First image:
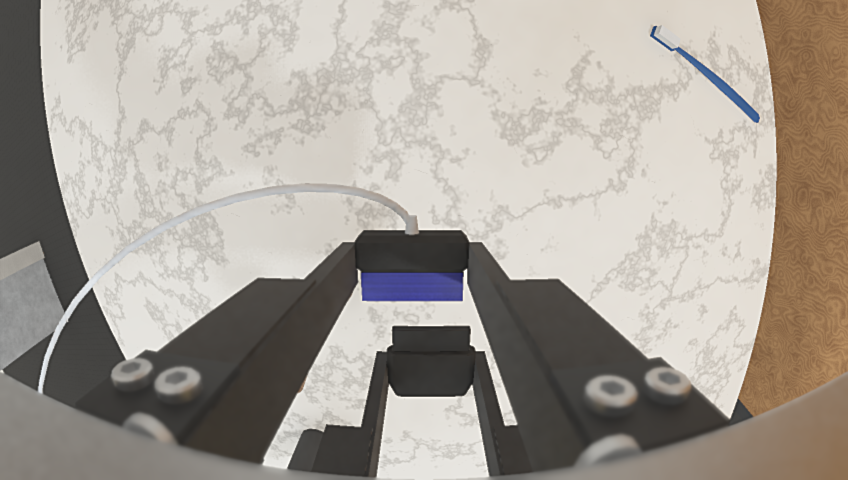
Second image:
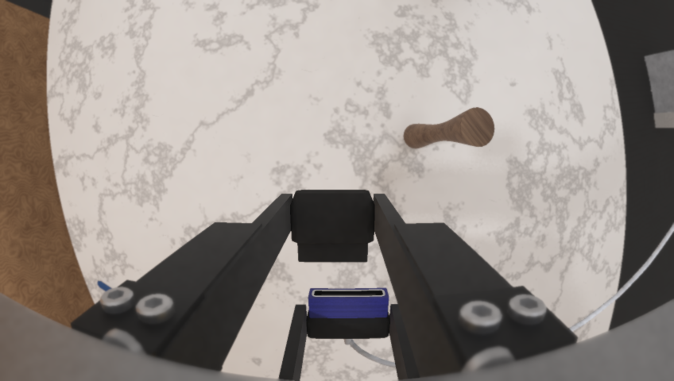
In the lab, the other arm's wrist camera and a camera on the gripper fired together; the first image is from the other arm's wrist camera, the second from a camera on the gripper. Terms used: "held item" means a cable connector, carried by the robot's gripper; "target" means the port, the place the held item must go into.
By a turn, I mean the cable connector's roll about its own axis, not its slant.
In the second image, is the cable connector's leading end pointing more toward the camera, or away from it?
Away

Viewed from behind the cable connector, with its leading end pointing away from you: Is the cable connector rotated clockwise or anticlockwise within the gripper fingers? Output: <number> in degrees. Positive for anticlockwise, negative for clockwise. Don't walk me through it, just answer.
0
